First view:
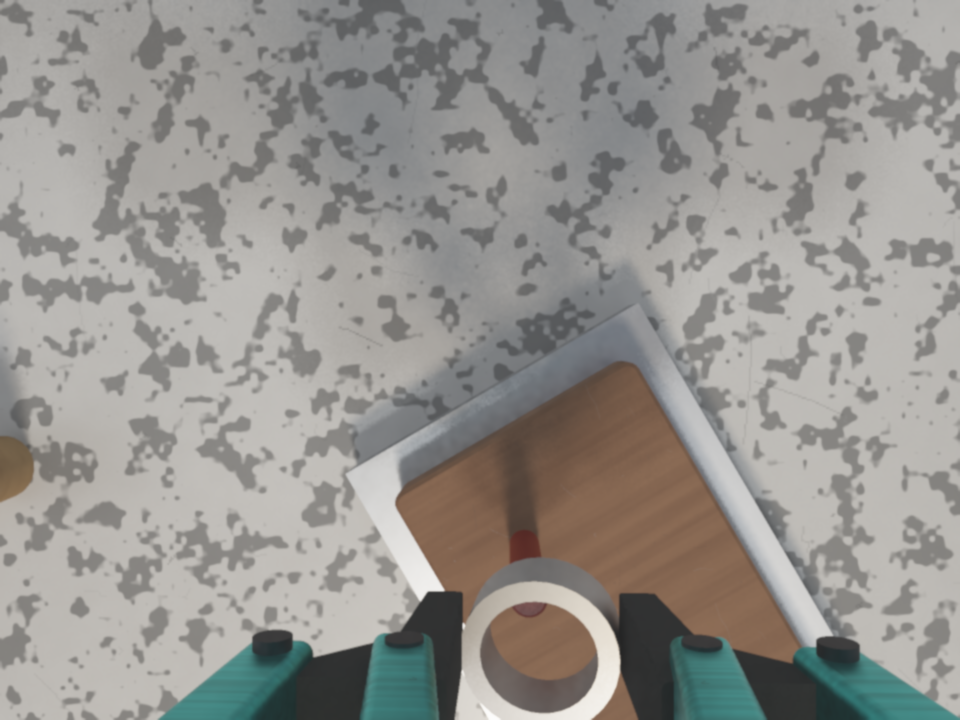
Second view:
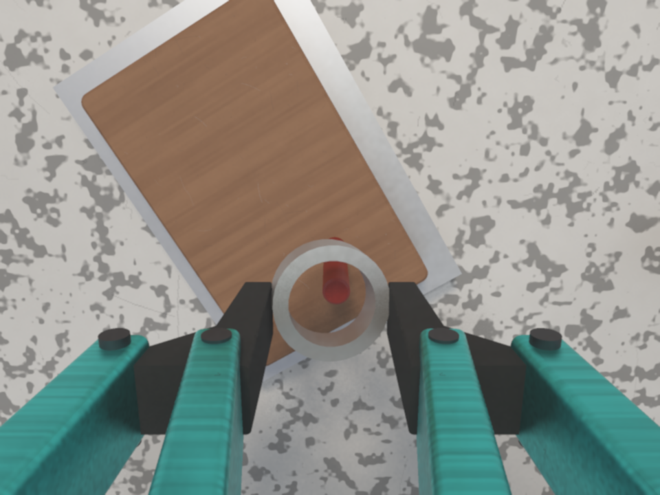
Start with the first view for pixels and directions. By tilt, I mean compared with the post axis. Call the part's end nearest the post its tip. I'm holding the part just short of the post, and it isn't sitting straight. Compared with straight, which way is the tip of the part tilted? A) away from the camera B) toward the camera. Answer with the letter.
B

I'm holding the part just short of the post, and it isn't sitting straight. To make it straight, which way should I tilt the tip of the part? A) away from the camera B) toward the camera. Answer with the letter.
A

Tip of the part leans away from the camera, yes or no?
No

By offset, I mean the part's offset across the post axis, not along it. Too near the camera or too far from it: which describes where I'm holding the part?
Too far from it.

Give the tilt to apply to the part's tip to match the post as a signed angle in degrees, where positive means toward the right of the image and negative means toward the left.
-9°

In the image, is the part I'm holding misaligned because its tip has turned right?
Yes

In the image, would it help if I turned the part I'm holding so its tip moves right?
No

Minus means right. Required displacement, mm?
2.1 mm

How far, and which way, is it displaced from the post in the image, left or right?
2.1 mm right

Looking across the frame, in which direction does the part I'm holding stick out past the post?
To the right.
